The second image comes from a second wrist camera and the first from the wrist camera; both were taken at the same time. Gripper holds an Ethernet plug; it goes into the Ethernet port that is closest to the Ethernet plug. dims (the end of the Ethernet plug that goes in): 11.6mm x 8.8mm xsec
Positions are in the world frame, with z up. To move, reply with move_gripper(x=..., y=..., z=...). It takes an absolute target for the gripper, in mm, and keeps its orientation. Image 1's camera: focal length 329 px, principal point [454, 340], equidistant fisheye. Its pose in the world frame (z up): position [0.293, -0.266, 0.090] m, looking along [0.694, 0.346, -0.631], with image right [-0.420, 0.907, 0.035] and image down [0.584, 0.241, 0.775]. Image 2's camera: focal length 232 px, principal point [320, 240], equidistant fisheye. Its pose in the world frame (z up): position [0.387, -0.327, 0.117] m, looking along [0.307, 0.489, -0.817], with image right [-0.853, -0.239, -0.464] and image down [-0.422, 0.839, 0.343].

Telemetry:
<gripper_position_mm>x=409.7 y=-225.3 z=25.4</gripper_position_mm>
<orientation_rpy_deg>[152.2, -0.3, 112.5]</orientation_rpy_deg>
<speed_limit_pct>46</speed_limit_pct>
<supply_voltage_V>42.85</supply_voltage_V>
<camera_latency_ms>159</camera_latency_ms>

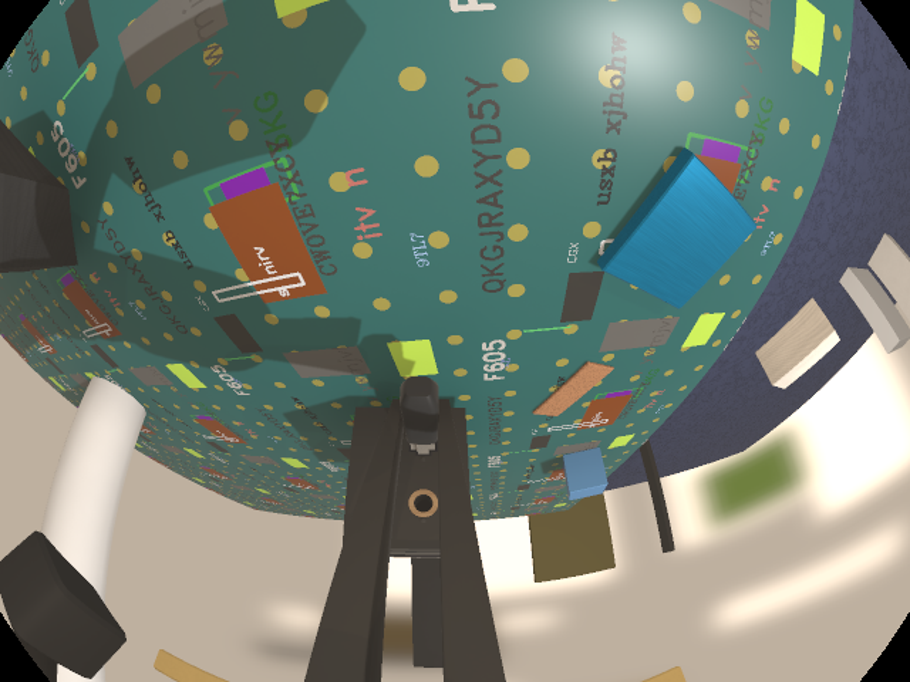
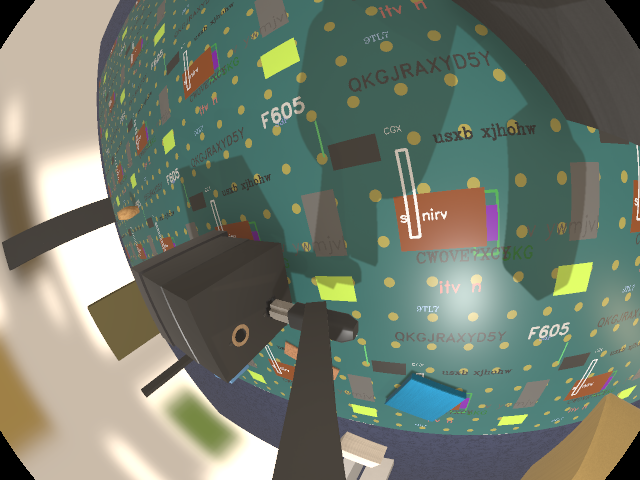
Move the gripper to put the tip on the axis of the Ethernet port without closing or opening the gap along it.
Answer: move_gripper(x=409.7, y=-225.3, z=24.3)
